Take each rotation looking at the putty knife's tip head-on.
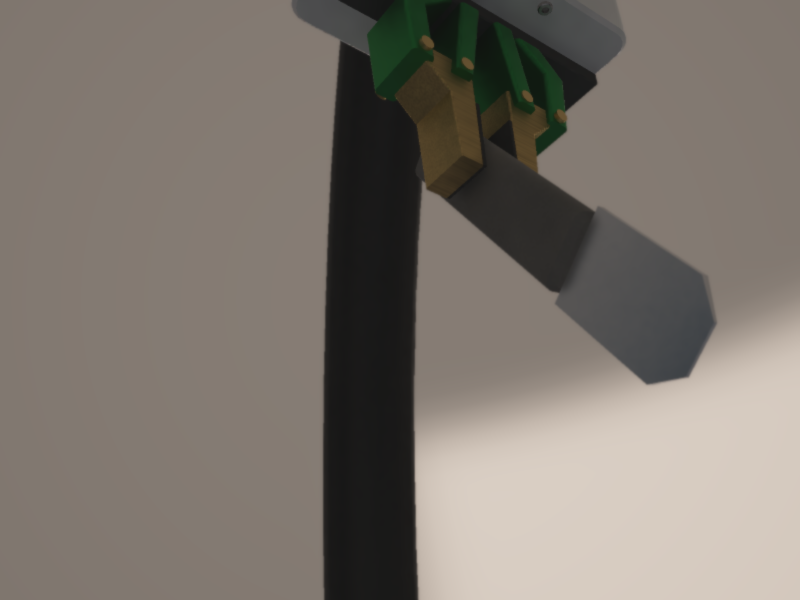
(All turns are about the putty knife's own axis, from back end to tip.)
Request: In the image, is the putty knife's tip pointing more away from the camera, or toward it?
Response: Toward
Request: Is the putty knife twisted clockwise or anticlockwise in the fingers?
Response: Anticlockwise
